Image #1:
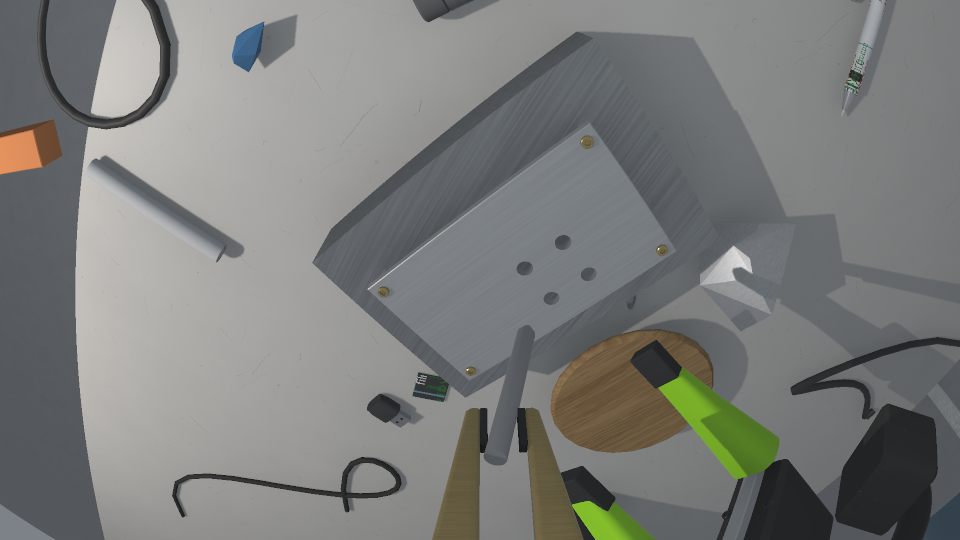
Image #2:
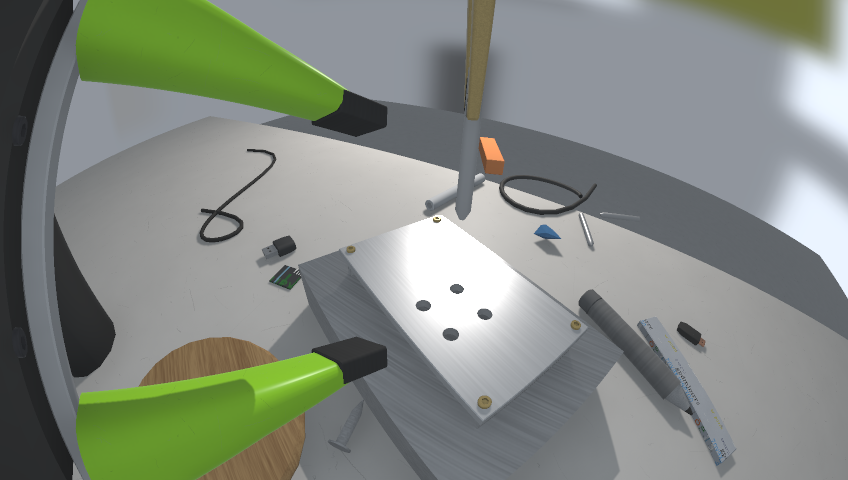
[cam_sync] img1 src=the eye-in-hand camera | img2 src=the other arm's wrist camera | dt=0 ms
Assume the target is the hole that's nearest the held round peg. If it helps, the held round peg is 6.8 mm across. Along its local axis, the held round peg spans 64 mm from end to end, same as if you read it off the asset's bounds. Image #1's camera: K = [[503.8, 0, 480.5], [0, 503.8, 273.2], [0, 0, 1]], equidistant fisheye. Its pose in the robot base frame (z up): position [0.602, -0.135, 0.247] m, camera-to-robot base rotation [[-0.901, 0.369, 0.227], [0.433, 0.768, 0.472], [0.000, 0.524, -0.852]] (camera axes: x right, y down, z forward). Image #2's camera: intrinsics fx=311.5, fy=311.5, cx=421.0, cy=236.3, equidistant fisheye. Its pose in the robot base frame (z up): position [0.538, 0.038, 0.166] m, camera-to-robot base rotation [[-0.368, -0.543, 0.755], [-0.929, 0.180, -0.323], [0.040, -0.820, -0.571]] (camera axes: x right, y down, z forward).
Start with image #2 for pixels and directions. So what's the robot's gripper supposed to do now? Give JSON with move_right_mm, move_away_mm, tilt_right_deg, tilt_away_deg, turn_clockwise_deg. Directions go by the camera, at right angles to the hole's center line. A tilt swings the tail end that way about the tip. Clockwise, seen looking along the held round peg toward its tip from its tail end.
{"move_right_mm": 2.3, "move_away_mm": -1.5, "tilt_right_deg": 0, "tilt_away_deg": -12, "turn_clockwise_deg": 0}

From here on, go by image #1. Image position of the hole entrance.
(524, 268)

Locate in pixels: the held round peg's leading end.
(527, 327)

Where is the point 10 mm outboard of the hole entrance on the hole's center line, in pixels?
(526, 280)

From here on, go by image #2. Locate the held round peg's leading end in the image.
(461, 219)

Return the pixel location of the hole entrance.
(456, 288)

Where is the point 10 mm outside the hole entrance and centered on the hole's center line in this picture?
(459, 274)

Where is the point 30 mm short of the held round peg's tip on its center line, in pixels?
(469, 149)

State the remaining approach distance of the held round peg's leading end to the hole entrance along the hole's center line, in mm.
40 mm

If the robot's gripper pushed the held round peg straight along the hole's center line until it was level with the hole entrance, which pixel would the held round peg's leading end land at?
(452, 286)

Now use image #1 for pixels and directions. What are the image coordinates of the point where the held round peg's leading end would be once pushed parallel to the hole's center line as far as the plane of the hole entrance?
(520, 272)

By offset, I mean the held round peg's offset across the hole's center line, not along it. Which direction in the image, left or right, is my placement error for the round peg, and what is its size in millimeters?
Left, 2 mm
